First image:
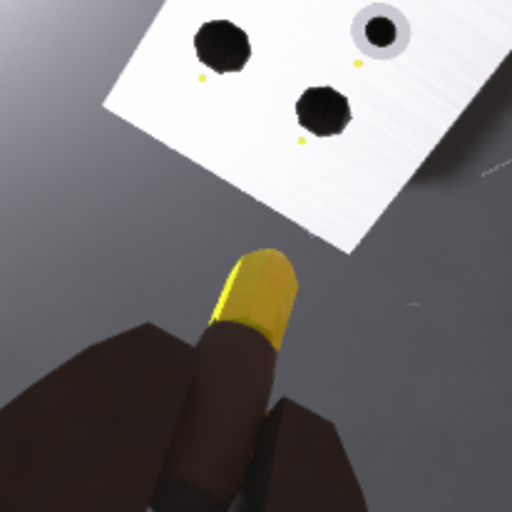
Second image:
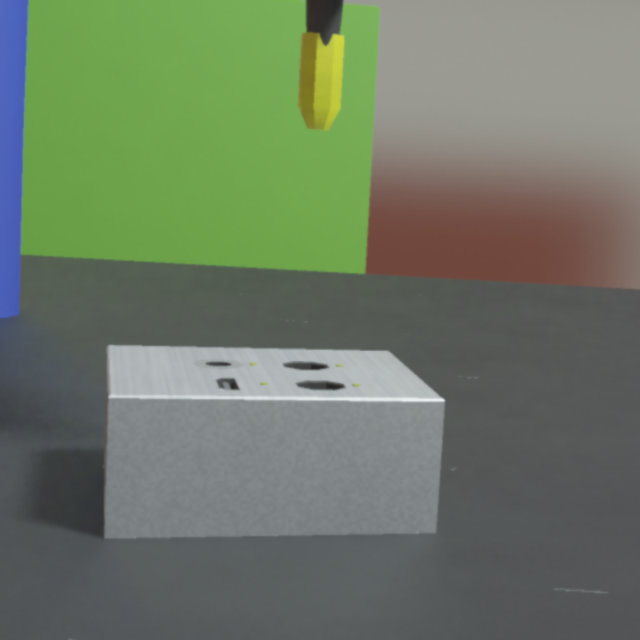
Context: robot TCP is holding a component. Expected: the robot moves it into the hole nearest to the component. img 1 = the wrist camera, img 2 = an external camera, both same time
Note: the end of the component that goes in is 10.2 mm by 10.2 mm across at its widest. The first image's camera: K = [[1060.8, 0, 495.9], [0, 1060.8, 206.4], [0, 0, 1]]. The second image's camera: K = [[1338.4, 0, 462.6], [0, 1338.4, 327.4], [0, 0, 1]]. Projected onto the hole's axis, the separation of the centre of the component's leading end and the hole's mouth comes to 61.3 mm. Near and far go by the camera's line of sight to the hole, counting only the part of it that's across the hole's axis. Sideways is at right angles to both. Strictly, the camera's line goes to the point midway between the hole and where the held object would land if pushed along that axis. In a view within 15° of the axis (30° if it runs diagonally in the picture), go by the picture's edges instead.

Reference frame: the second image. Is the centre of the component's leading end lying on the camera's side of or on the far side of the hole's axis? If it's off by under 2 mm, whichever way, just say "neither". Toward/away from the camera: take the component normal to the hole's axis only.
neither
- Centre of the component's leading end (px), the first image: [271, 261]
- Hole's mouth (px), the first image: [323, 111]
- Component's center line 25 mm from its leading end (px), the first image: [238, 352]
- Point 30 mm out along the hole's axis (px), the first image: [300, 174]
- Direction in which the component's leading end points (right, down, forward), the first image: [0.00, -0.48, 0.87]
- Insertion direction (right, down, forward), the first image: [0.00, -0.48, 0.88]
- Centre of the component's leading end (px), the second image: [317, 129]
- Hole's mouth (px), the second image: [305, 365]
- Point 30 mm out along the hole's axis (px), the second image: [311, 251]
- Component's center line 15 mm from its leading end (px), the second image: [321, 69]
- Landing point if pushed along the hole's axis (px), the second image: [305, 365]
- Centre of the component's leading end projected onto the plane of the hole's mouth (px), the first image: [324, 112]
